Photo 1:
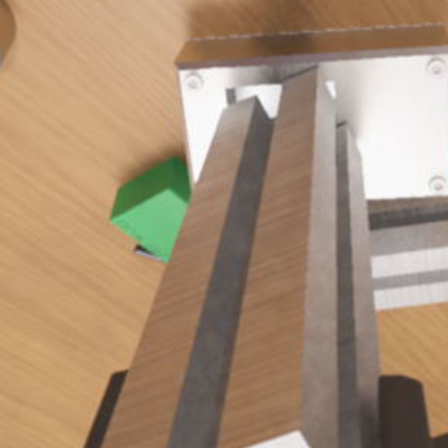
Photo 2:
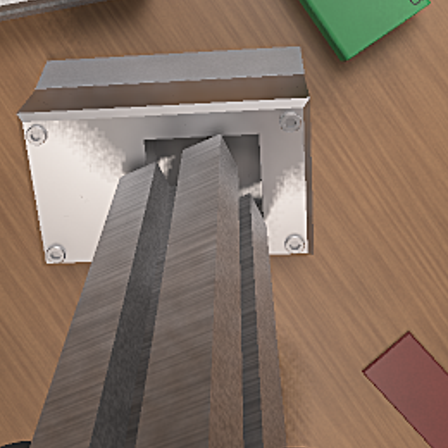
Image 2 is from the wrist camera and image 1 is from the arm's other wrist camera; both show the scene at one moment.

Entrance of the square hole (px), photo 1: (283, 134)
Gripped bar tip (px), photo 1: (292, 132)
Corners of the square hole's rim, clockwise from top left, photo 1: (224, 88), (333, 81), (339, 179), (235, 185)
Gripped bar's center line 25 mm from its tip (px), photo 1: (287, 175)
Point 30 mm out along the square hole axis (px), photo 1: (277, 186)
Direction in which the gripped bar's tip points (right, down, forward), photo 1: [0.03, -0.35, 0.94]
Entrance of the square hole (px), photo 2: (205, 189)
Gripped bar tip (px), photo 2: (194, 201)
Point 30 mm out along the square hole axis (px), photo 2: (199, 244)
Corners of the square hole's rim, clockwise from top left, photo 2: (143, 139), (259, 133), (264, 236), (154, 240)
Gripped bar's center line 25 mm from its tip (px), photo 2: (189, 247)
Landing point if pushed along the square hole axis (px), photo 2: (194, 196)
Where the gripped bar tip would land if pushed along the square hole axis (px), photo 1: (293, 127)

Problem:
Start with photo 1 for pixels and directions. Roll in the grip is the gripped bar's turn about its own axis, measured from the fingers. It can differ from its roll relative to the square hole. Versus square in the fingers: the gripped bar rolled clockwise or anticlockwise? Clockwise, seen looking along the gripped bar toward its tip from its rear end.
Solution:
Anticlockwise

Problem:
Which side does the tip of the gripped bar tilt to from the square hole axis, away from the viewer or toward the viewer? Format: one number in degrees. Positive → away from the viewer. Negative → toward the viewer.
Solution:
-1

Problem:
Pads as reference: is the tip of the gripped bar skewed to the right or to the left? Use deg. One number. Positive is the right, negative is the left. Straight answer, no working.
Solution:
0

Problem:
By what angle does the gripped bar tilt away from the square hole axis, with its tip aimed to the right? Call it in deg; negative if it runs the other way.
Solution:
1

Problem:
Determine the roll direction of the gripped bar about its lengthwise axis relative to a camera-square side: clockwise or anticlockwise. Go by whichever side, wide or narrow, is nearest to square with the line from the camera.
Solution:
Anticlockwise

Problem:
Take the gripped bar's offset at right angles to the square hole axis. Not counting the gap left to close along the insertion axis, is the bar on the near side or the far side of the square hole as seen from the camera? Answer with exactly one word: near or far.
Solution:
near

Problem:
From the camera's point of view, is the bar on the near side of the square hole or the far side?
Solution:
The near side.

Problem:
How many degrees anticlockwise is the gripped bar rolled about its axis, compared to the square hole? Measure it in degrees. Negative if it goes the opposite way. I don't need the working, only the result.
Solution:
21

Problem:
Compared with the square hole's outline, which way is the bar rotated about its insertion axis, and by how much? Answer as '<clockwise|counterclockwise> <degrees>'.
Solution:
counterclockwise 21

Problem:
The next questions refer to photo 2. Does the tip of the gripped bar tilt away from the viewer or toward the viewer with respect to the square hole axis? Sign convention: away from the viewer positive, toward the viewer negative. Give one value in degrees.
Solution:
1

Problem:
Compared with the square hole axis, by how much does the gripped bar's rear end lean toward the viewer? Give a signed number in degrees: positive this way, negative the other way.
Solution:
1
